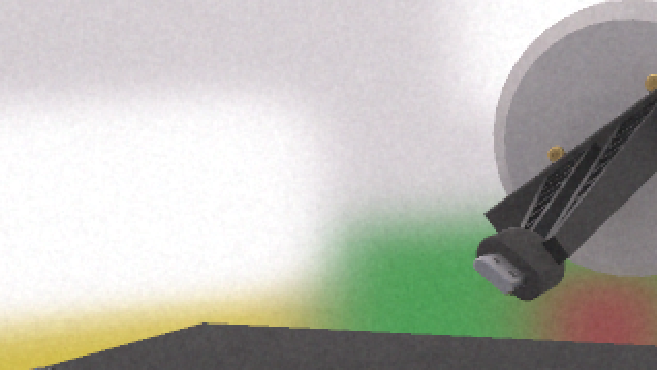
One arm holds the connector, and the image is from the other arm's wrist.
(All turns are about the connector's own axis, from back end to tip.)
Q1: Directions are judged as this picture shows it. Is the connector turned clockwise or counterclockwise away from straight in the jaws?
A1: counterclockwise
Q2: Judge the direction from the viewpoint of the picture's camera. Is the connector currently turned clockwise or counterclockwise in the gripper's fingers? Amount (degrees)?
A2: counterclockwise, 19 degrees
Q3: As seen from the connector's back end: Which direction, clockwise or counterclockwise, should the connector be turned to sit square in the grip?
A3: counterclockwise
